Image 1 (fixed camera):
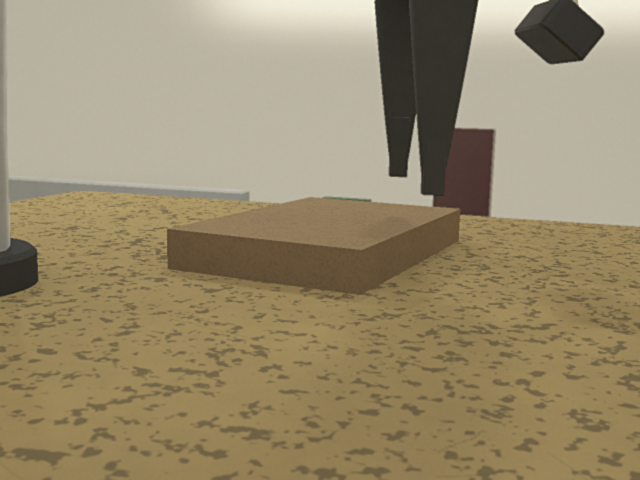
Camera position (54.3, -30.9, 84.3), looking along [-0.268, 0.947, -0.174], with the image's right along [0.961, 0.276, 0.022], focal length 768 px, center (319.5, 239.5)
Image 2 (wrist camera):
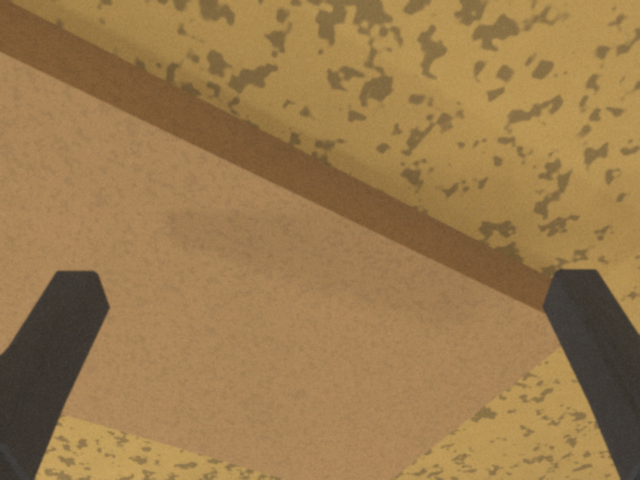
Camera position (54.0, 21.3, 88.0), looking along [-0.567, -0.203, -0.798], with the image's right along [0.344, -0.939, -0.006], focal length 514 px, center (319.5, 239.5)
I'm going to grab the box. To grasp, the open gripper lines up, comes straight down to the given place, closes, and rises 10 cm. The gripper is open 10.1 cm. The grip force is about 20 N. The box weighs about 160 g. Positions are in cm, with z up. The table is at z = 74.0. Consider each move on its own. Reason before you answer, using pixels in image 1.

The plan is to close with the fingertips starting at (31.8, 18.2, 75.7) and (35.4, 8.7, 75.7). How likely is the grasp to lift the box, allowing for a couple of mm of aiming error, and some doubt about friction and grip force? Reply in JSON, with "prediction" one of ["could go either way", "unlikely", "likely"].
Open fingertips: (203, 226) and (190, 254)
Their height above the table: 1.7 cm
Way in: clear.
The fingers overlap it by 0.9 cm from their tips.
They meet a corner or a slope.
That's too steep for friction to hold.
Answer: {"prediction": "unlikely"}

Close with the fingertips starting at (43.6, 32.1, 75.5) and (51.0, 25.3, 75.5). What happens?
Open fingertips: (402, 213) and (488, 231)
Their height above the table: 1.5 cm
Way in: clear.
The fingers overlap it by 1.0 cm from their tips.
They meet a corner or a slope.
That's too steep for friction to hold.
Answer: It slips out as the fingers close.
